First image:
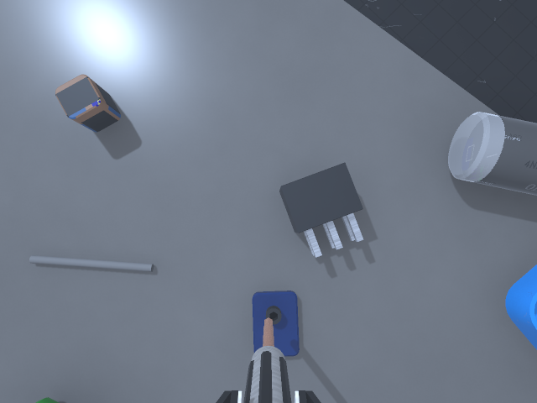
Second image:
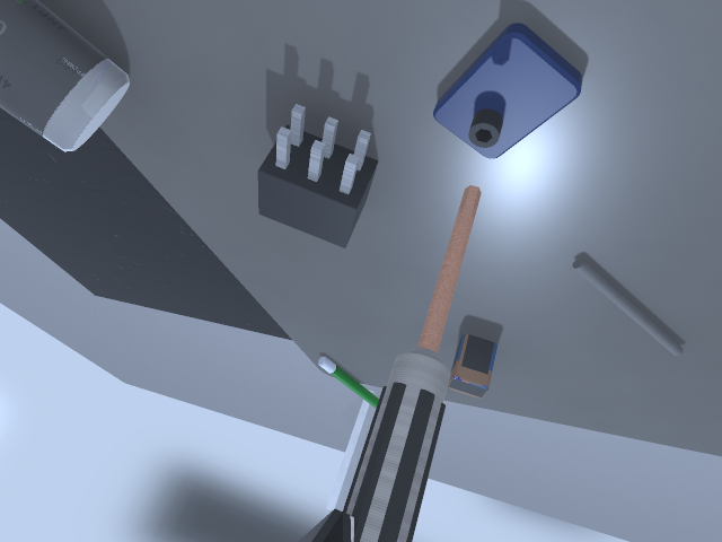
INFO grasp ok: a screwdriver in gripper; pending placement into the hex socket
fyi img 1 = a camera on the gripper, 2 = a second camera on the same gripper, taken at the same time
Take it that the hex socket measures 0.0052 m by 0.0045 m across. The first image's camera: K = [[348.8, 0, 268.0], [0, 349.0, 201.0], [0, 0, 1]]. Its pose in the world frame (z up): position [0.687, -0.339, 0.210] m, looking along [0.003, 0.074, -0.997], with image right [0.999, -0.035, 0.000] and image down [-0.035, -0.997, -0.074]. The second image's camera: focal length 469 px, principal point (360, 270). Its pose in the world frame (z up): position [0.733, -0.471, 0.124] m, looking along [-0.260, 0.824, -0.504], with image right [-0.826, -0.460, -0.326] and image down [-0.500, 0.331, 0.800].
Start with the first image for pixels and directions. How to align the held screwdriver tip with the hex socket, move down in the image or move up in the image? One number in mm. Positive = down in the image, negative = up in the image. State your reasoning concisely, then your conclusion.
Tip at (268, 322), hex socket at (273, 316)
Gap along the axis ≈ 18.6 mm
Pushed straight in, it lands at (268, 312)
Its miss has a component of 3.5 px up in the image
Scale that way ≈ 1.85 px/mm
Offset = 3.5 / 1.85 = 1.9 mm
Answer: +1.9
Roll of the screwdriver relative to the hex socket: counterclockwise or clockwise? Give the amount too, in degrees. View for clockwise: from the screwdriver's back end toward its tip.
Clockwise, 2 degrees
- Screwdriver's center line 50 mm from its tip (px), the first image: (268, 359)
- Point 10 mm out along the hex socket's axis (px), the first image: (273, 321)
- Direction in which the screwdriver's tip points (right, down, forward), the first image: [0.00, 0.07, 1.00]
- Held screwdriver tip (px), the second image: (473, 190)
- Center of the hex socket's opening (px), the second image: (483, 135)
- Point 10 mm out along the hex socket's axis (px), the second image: (476, 159)
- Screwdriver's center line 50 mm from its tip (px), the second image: (426, 353)
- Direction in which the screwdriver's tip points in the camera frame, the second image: [0.33, -0.80, 0.50]
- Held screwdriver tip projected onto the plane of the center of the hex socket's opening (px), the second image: (486, 145)
